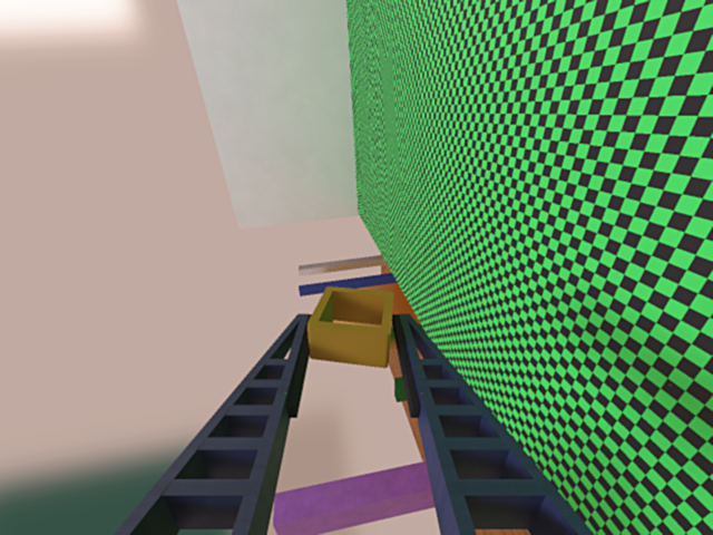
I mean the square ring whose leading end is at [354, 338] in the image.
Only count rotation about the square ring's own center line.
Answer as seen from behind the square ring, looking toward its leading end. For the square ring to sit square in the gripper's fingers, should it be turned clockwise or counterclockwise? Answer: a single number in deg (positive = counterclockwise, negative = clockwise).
9
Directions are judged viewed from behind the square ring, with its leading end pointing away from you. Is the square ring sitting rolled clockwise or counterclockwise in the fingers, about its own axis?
Clockwise
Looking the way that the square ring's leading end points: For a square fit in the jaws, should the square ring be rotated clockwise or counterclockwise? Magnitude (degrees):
9° counterclockwise
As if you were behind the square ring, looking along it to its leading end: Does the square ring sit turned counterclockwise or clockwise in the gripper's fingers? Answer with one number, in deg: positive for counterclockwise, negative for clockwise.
-9
